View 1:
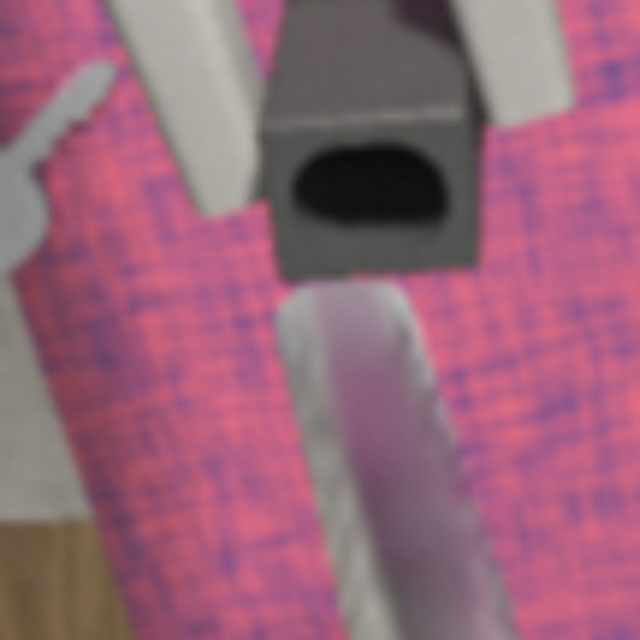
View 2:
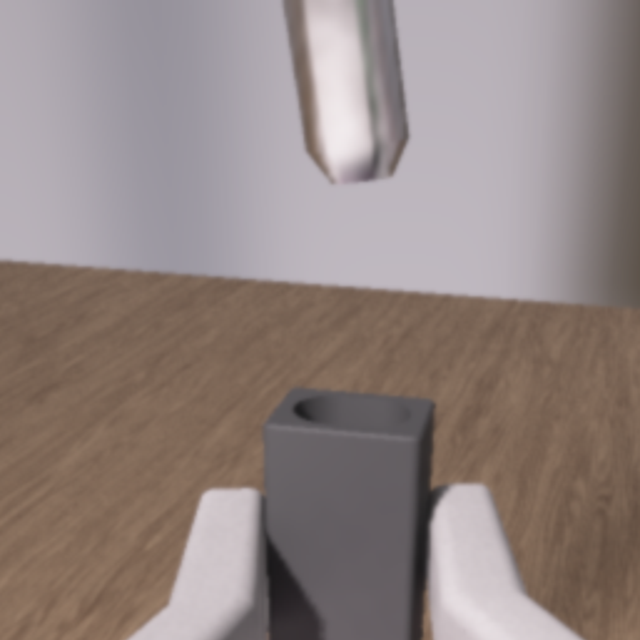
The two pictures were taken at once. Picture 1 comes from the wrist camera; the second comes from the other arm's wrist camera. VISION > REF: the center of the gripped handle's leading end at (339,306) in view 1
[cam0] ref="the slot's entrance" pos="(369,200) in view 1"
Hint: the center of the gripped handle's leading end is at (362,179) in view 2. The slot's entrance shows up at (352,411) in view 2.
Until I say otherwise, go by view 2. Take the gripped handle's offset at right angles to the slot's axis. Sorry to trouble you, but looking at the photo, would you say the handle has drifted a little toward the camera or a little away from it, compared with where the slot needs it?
toward

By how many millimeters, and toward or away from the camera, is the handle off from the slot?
2.2 mm toward the camera.

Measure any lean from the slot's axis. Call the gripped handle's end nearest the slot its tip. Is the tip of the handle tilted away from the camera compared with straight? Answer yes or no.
no

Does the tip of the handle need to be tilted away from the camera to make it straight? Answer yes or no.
yes

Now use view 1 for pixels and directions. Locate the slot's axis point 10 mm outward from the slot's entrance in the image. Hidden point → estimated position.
(365,239)

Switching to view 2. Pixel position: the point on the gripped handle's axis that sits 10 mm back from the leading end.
(349,89)

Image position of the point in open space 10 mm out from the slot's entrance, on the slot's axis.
(353,338)

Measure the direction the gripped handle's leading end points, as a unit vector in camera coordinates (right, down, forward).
[0.13, 0.89, 0.44]

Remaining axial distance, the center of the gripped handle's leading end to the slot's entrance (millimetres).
30.0 mm

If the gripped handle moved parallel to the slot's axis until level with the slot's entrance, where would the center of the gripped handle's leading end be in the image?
(358,416)

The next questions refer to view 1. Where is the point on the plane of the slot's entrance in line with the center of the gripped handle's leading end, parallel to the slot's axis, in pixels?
(355,181)
